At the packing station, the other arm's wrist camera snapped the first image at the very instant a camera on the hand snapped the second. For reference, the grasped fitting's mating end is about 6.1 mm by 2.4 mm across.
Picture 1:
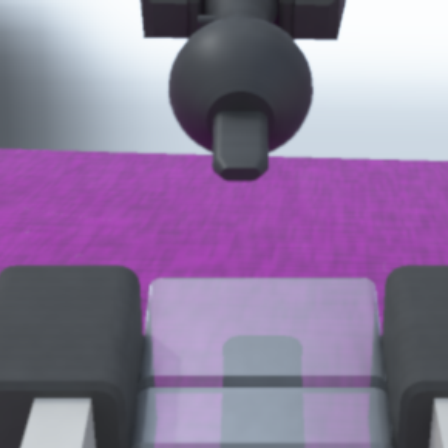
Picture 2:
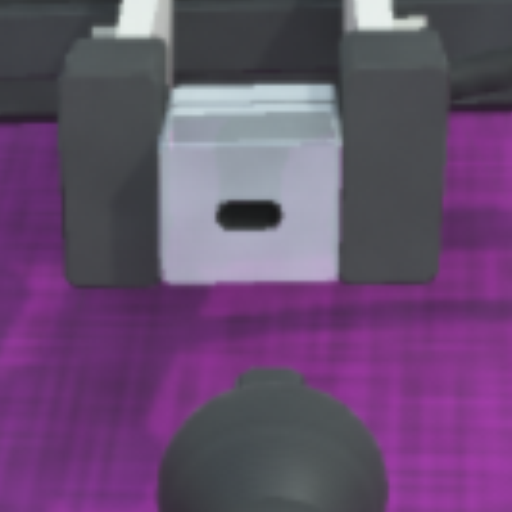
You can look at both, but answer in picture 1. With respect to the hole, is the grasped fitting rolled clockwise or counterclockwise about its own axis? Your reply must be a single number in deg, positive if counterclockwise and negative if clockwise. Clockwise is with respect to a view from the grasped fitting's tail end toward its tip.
0

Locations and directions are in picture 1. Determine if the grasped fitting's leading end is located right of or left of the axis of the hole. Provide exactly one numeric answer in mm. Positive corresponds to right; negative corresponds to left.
-2.3

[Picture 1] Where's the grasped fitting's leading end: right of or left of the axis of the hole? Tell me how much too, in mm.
left, 2.3 mm

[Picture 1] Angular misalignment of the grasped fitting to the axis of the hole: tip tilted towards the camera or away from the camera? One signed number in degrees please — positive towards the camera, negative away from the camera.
0

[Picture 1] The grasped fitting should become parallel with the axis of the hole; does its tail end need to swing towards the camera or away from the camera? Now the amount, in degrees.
0°

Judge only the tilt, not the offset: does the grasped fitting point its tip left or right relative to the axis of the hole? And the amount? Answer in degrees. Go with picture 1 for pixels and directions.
right, 1°

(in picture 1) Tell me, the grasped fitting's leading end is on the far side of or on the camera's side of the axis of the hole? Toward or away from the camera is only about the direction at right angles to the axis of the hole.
far side
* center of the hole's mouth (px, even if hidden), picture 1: [262, 351]
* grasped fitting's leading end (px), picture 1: [240, 174]
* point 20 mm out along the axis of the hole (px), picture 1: [262, 234]
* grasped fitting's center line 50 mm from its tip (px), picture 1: [241, 4]
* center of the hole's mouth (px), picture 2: [248, 215]
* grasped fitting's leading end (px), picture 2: [270, 376]
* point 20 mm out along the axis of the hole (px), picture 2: [245, 282]
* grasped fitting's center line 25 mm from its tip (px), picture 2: [271, 506]
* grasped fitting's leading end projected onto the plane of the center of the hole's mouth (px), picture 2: [271, 236]
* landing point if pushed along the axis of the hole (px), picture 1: [234, 373]
